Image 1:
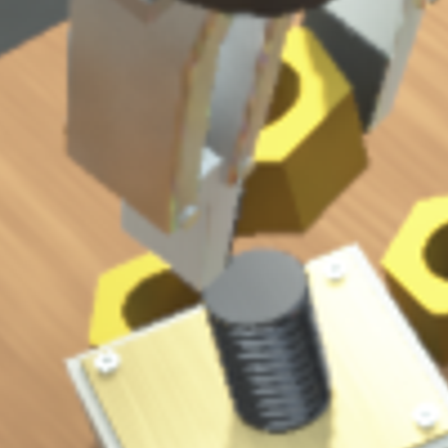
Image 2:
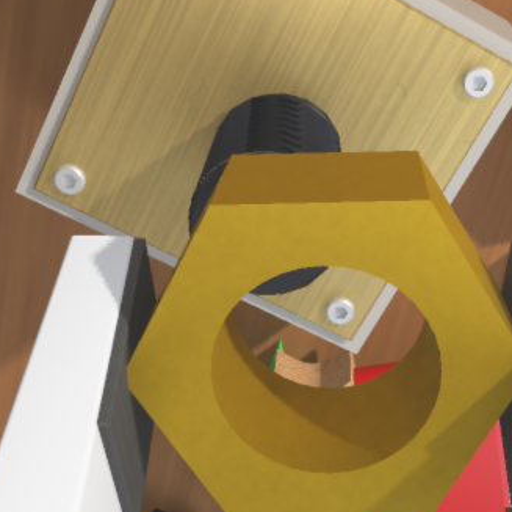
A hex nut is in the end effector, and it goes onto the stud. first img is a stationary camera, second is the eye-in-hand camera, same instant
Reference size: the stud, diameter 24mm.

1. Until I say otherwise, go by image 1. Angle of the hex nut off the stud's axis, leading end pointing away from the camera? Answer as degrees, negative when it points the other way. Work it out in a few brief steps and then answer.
If it were straight, the hex nut would be seen about 48° from end-on
It's seen about 50° from end-on
Its back end leans 50 - 48 = 2° away from the camera, so its leading end points towards the camera
Final answer: -2
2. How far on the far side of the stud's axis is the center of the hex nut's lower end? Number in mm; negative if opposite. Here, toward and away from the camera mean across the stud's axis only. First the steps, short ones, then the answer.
Image 1: leading end at [264, 171], stud at [255, 285]
Image 2: leading end at [329, 300], stud at [264, 227]
Let g be the gap along the axis, d the offset away from image 1's camera, and s the offset to the right in image 1
s ≈ 7.6 mm
In image 1 it looks 22.1 mm out along the axis: 0.7 g + 0.71 d - 0.01 s = 22.1
In image 2 it looks 7.5 mm out along the axis: 0.38 g - 0.81 d + 0.44 s = 7.5
Solving: g = 25.0 mm, d = 6.6 mm
Final answer: +6.6
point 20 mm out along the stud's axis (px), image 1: [237, 218]
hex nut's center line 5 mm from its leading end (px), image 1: [258, 152]
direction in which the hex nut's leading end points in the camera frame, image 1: [0.11, 0.64, 0.76]
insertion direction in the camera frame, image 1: [0.06, 0.62, 0.78]
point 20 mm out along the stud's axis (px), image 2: [254, 284]
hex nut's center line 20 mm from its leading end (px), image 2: [326, 372]
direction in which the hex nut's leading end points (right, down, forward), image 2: [0.00, -0.38, 0.93]
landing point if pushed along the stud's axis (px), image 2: [331, 227]
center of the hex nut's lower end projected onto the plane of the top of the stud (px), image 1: [284, 256]
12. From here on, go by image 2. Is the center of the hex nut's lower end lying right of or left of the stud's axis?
right
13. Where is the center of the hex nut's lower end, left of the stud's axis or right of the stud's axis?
right
